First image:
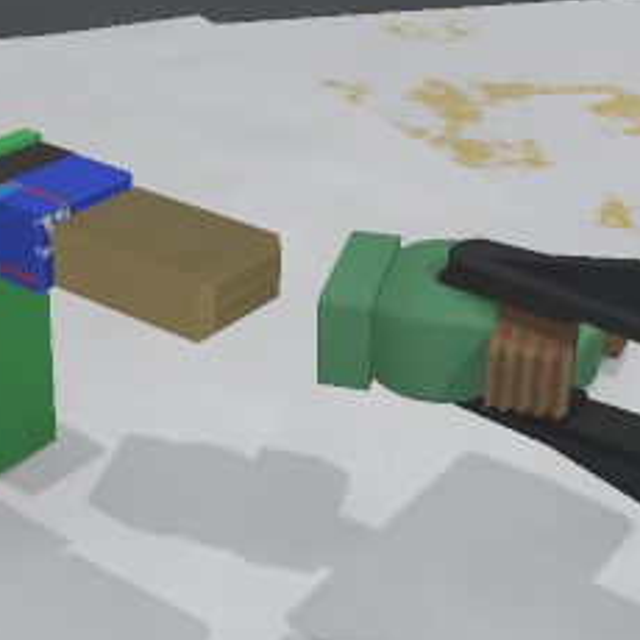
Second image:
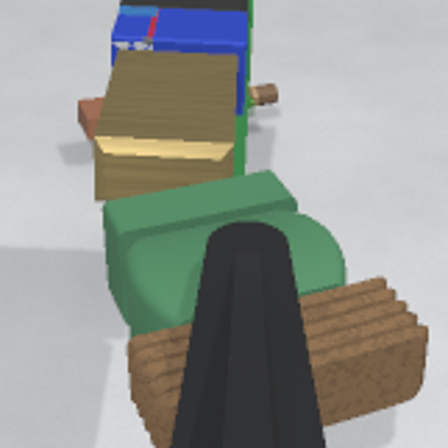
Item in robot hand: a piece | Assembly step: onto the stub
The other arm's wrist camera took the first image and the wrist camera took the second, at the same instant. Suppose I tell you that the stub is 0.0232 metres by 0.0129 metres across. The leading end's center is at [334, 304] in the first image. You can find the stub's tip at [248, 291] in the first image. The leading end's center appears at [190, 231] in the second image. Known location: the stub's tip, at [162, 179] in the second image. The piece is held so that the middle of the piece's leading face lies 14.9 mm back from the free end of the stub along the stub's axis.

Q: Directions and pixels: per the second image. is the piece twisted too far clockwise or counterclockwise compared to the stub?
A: counterclockwise
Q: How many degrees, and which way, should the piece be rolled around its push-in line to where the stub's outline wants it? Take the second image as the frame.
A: 3° clockwise.
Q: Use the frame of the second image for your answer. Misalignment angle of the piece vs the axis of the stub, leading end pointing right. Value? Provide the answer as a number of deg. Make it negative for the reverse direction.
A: -22
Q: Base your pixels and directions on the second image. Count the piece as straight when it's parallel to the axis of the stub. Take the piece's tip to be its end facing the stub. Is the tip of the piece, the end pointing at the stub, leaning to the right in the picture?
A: No
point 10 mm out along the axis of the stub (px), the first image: [293, 308]
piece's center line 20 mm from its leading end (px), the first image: [449, 319]
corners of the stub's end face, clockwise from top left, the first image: [214, 287], [281, 251], [279, 295], [213, 333]
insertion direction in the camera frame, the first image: [-0.78, -0.30, 0.55]
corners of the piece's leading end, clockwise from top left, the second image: [101, 201], [273, 167], [272, 257], [108, 292]
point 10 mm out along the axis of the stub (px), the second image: [157, 212]
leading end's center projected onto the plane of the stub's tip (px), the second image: [195, 180]
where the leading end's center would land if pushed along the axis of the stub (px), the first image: [266, 280]
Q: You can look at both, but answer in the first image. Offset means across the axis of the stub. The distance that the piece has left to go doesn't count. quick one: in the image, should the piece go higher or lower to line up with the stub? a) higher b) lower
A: b
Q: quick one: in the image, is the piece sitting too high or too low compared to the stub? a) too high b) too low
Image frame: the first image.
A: a
